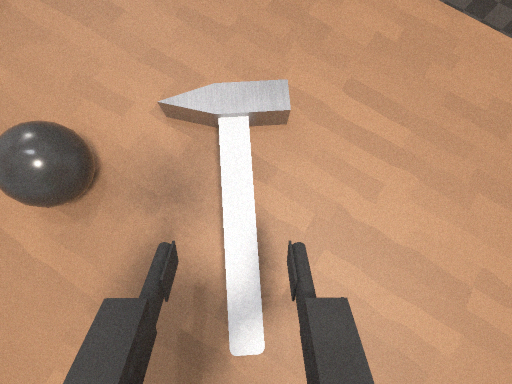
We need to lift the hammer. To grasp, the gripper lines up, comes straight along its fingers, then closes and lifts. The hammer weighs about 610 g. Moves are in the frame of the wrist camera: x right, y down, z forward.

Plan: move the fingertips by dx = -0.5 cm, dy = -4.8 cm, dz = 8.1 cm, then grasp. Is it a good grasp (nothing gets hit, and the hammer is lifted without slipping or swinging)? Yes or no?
No

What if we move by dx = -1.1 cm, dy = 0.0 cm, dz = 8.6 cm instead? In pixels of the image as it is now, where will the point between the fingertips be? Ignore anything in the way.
(227, 230)

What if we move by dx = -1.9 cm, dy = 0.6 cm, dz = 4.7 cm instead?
(210, 245)
